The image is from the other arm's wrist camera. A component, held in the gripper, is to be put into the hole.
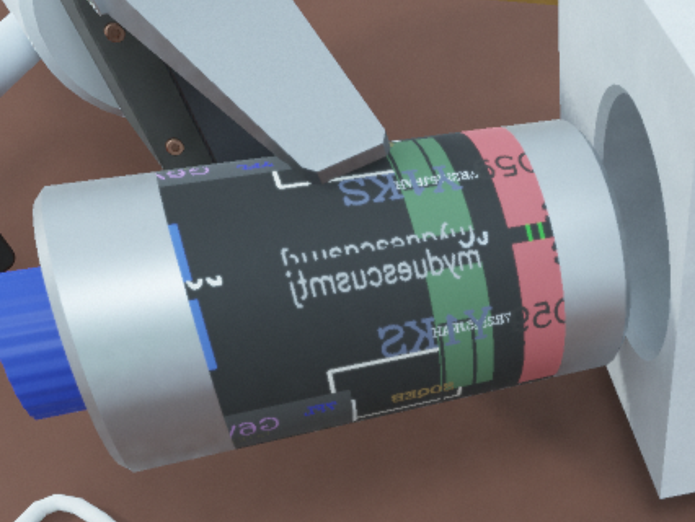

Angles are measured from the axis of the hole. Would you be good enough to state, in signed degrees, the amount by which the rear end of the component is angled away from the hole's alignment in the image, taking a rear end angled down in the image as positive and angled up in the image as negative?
+2°
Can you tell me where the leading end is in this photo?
[585, 245]
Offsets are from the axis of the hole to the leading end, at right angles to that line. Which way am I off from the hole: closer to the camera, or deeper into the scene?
Deeper into the scene.
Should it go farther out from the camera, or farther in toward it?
Farther in toward the camera, 3.2 mm.
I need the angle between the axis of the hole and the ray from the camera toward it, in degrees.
75
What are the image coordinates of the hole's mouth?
[628, 228]
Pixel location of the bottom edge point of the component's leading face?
[605, 355]
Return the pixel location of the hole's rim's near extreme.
[663, 222]
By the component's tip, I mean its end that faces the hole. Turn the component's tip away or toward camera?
toward
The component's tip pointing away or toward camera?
away
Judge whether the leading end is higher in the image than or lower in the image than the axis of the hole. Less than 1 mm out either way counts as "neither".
Lower
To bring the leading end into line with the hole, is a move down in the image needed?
No
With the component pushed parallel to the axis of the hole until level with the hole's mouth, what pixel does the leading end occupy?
[626, 240]
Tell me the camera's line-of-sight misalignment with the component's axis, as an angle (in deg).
71
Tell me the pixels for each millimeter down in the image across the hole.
4.5
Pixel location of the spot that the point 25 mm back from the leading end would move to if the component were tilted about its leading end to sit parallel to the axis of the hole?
[478, 260]
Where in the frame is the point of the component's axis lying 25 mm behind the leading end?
[481, 264]
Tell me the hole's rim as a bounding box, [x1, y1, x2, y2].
[595, 94, 667, 352]
